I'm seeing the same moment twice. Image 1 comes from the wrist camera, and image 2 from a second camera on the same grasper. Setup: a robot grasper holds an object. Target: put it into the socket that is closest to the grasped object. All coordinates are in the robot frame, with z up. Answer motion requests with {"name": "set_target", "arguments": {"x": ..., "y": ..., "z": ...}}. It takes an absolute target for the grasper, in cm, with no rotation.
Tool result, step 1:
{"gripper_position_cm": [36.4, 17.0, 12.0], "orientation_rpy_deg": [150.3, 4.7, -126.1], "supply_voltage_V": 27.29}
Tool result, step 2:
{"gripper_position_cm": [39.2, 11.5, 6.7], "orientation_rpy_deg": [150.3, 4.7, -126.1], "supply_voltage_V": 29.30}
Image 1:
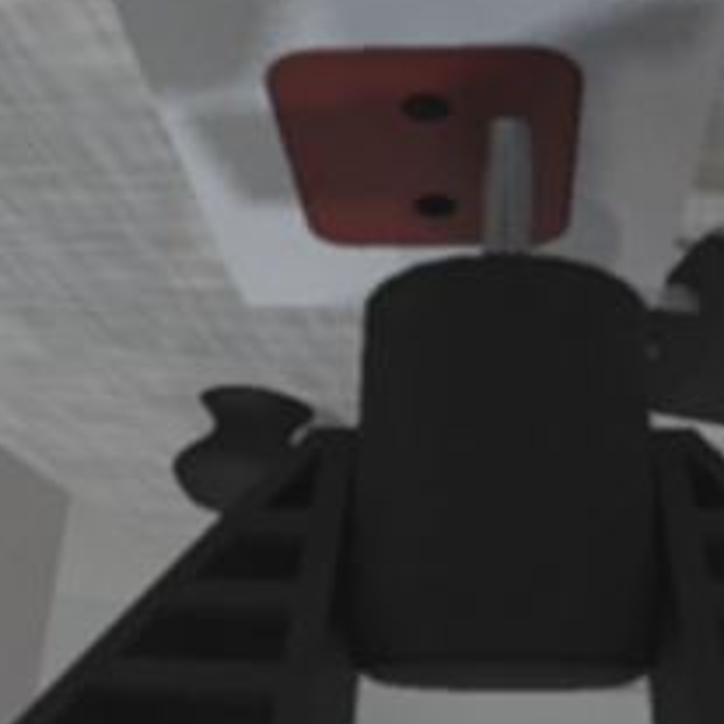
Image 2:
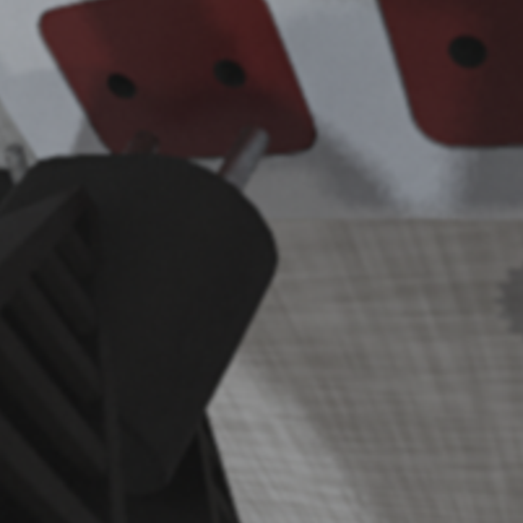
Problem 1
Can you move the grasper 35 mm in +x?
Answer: {"name": "set_target", "arguments": {"x": 42.7, "y": 11.5, "z": 6.7}}
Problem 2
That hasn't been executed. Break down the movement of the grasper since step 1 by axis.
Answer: [2.8, -5.5, -5.3]
